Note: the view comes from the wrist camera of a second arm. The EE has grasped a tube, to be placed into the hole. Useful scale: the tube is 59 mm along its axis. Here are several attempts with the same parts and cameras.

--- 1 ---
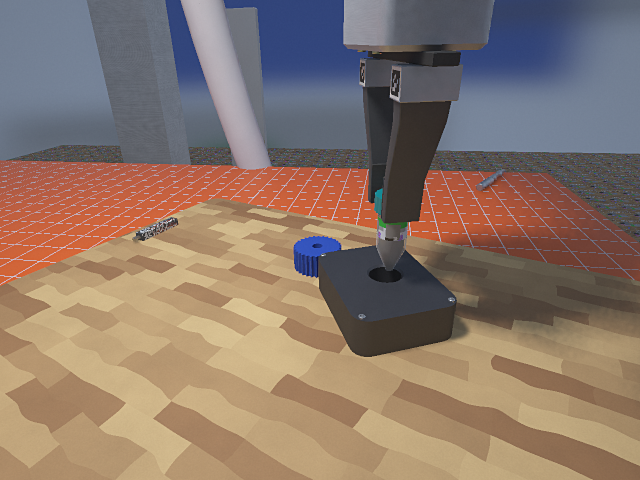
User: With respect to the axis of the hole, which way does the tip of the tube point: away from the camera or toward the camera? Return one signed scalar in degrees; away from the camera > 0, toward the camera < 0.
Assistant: +2
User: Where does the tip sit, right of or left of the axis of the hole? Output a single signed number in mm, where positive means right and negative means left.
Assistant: +3
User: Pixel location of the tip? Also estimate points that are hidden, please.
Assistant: (388, 269)
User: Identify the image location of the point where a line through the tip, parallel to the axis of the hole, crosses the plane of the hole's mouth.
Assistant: (388, 272)
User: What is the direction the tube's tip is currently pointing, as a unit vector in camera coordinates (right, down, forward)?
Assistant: [0.02, 0.89, 0.45]
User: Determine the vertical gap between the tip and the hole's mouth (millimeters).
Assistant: 3 mm

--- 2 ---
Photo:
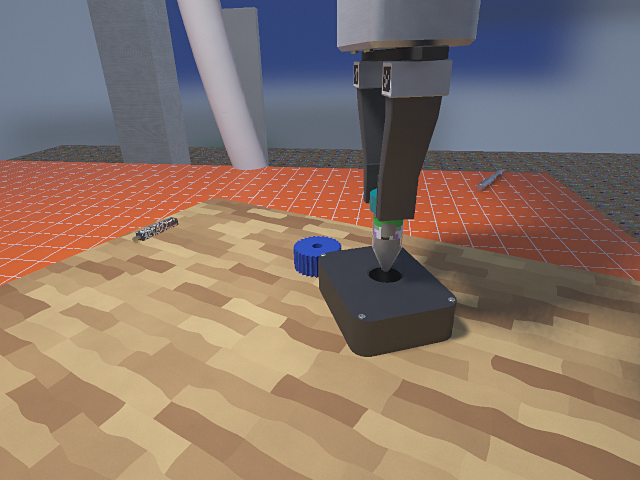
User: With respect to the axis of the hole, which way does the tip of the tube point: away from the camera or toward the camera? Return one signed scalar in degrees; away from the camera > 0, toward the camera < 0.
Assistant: 0
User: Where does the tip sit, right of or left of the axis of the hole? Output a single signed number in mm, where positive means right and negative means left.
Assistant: 0
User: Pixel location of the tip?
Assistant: (385, 269)
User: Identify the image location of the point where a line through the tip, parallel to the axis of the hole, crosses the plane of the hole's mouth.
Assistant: (385, 273)
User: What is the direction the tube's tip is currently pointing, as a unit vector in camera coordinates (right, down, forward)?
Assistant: [0.03, 0.91, 0.41]
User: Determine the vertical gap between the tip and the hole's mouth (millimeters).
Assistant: 3 mm

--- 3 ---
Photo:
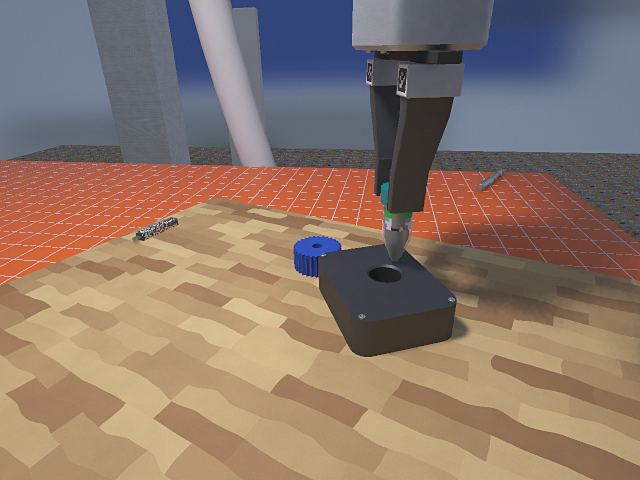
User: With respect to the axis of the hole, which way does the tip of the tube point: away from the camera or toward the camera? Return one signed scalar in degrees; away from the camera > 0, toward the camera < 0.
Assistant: 0
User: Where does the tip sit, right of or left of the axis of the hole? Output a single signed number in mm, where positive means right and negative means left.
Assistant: +6
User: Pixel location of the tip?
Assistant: (394, 260)
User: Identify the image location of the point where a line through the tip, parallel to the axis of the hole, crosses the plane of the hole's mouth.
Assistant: (394, 262)
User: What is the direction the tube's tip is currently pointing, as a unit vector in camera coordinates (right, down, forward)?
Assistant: [0.02, 0.91, 0.41]
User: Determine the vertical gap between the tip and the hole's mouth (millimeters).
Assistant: 3 mm

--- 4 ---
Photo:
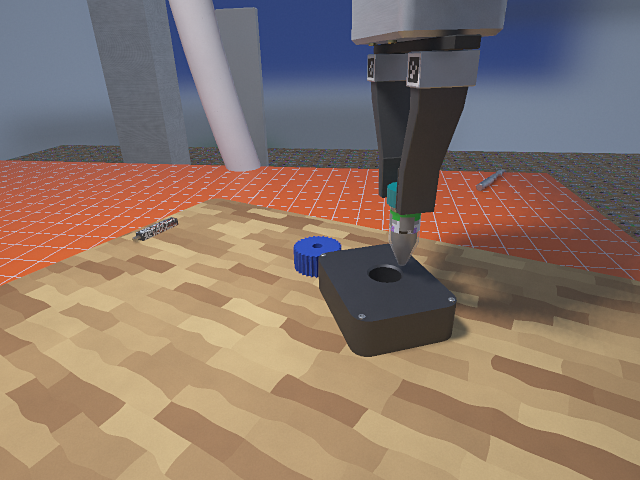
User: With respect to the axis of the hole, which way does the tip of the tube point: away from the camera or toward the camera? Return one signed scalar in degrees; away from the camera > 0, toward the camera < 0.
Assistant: 0
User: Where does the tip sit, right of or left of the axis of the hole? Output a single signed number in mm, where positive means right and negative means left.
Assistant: +12
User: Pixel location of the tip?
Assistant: (401, 264)
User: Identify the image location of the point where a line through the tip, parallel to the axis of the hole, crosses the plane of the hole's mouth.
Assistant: (401, 272)
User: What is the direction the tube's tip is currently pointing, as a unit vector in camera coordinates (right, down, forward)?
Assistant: [0.03, 0.91, 0.41]
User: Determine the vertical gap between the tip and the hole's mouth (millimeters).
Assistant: 7 mm
